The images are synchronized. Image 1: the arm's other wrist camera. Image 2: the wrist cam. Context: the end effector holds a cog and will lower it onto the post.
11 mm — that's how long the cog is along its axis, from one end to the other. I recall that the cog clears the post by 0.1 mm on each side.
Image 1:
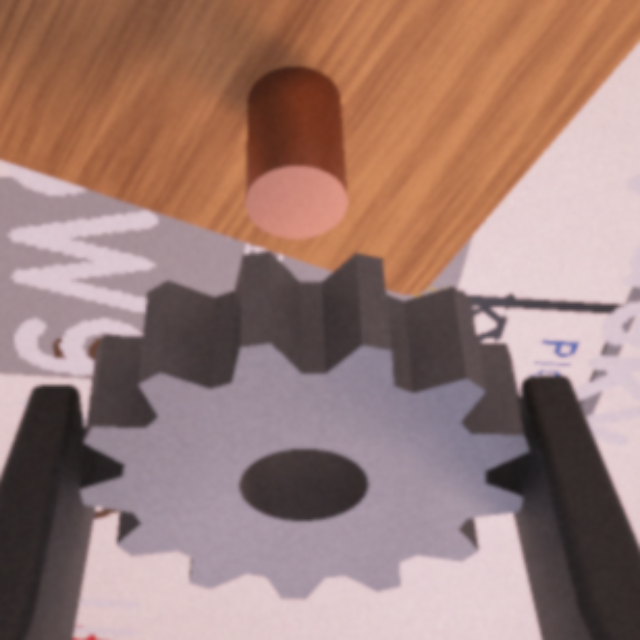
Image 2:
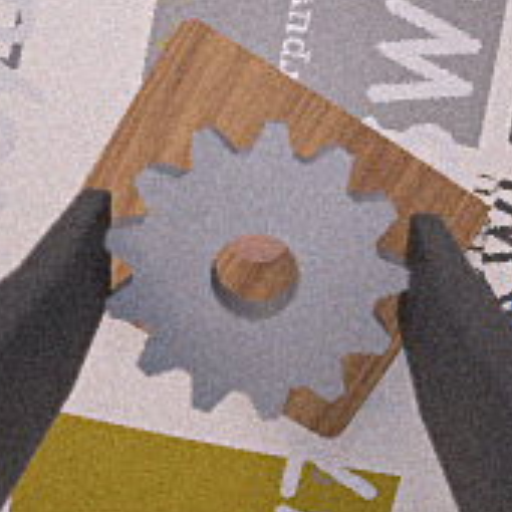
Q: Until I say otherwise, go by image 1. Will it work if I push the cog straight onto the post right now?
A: Yes. It's lined up and straight, so guide it straight on.
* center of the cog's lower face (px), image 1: (301, 394)
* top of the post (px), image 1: (296, 203)
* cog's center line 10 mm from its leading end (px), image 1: (303, 477)
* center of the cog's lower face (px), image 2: (256, 261)
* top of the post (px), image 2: (258, 230)
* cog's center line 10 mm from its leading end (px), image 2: (255, 275)
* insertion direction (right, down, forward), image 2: [0.03, -0.15, 0.99]
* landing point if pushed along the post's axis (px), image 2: (258, 230)
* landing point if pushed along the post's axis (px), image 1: (296, 203)
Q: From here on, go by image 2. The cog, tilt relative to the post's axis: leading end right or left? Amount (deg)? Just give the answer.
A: 0°
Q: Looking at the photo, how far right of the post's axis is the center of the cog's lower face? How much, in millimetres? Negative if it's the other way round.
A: 0
